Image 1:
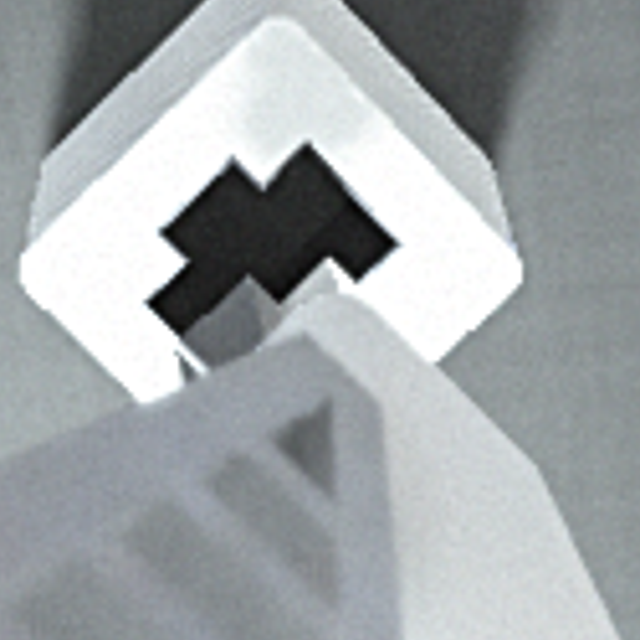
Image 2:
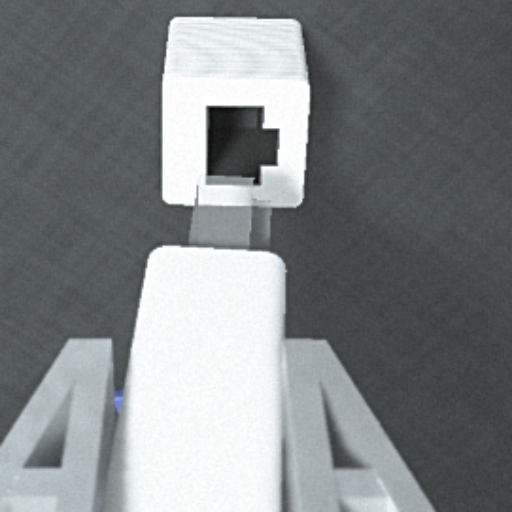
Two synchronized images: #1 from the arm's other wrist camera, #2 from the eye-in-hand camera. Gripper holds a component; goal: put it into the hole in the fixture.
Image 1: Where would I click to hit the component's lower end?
[289, 386]

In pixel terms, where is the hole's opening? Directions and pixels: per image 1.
[270, 274]

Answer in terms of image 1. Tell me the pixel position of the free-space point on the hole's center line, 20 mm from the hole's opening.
[274, 404]

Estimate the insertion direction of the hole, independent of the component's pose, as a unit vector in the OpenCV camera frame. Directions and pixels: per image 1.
[-0.03, -0.46, 0.89]

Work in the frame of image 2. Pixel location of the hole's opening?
[234, 146]

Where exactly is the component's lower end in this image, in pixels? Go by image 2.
[225, 213]

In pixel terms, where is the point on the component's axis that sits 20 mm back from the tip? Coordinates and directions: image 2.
[213, 333]

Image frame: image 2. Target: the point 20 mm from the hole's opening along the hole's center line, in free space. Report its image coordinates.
[234, 236]

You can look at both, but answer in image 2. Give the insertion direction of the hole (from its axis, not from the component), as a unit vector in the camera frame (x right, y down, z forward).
[0.03, -0.45, 0.89]

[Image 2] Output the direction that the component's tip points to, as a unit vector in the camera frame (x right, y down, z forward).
[0.09, -0.50, 0.86]

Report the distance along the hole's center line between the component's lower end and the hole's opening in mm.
15.3 mm

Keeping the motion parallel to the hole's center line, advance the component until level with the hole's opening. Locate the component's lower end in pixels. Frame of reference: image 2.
[226, 146]

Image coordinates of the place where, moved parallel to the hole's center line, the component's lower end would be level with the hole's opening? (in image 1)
[285, 288]

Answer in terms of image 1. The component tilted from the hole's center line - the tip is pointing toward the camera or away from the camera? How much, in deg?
0°

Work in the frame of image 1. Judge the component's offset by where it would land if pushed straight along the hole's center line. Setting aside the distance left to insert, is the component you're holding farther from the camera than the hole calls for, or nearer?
Farther

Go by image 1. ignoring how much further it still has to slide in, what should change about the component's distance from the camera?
make it closer

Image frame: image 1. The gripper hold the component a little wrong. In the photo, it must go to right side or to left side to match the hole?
Left side

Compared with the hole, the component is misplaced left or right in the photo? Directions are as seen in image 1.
Right

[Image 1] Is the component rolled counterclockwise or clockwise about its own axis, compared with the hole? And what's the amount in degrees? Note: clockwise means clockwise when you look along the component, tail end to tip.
Counterclockwise, 1°

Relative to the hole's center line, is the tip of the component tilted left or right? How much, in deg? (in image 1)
Left, 5°

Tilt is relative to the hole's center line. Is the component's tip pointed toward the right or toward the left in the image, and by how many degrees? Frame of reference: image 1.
Toward the left, 5°
